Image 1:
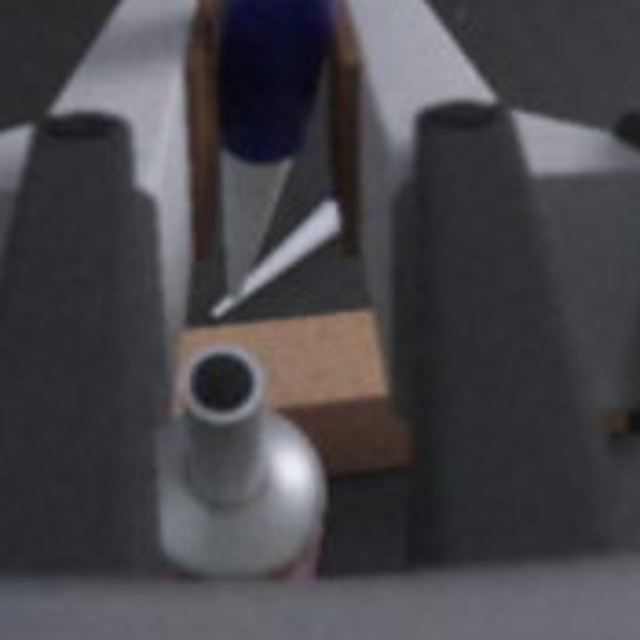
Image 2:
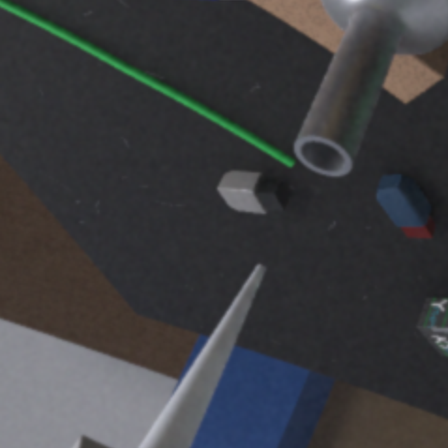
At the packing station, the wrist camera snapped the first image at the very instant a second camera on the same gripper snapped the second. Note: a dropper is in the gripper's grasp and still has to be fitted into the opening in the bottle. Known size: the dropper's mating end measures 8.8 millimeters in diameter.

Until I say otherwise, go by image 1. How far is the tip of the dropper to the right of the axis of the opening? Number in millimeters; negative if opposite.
2.4
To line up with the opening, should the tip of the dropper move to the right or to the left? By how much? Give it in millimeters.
2.4 mm left
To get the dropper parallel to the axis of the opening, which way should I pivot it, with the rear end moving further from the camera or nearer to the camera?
further
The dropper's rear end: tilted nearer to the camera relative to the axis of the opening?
yes
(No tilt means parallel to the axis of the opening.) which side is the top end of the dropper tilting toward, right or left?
right
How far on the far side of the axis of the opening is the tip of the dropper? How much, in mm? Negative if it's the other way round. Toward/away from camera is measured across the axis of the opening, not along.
0.6
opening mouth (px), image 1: (221, 382)
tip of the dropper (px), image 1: (234, 294)
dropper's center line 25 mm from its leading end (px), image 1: (247, 212)
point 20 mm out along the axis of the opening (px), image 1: (219, 332)
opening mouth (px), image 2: (322, 156)
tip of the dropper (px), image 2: (261, 267)
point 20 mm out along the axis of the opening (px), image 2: (292, 227)
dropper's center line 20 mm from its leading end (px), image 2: (218, 348)
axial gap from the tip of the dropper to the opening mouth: 31.7 mm
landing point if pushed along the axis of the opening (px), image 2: (312, 151)
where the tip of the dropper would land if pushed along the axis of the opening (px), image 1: (236, 378)
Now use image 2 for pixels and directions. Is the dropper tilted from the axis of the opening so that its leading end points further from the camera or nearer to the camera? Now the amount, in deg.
3 deg further
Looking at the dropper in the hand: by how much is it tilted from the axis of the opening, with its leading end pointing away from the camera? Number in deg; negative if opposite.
3
